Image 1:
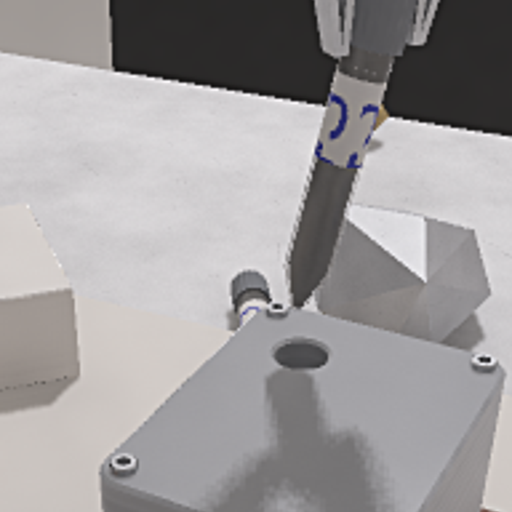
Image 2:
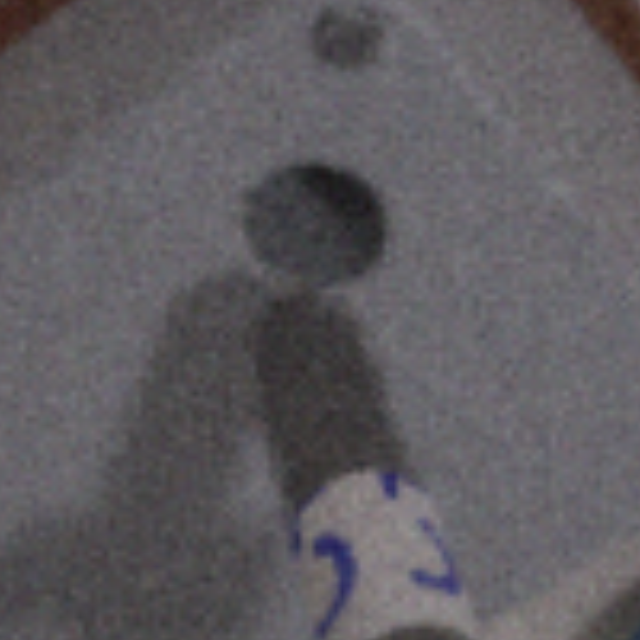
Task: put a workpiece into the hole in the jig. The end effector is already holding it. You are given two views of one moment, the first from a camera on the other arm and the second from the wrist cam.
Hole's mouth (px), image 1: (301, 353)
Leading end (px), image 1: (296, 308)
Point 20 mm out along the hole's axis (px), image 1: (305, 275)
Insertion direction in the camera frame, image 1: [0.00, 0.80, 0.61]
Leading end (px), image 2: (287, 289)
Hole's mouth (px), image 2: (314, 232)
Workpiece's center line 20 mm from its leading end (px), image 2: (328, 420)
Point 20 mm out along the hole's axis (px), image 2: (296, 353)
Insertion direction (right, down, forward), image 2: [0.00, -0.50, 0.87]
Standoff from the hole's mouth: 11.5 mm
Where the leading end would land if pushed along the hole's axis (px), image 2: (297, 222)
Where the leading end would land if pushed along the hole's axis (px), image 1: (293, 352)
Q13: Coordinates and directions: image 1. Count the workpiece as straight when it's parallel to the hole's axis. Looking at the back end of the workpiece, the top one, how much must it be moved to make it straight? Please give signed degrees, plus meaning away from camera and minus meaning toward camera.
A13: -7°
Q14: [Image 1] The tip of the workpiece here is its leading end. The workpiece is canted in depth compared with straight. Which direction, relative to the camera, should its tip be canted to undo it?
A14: Away from the camera
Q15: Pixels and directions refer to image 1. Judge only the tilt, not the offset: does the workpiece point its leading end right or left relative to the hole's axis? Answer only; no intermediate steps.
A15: Left
